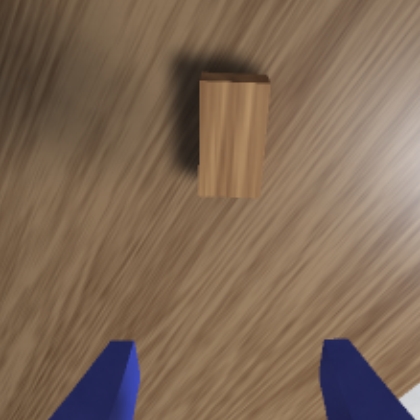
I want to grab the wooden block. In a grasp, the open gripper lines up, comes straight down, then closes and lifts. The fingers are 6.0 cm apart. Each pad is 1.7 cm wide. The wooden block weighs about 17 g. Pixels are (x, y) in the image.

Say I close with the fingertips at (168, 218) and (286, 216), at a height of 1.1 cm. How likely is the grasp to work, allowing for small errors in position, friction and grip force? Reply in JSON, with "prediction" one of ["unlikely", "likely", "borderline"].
{"prediction": "unlikely"}
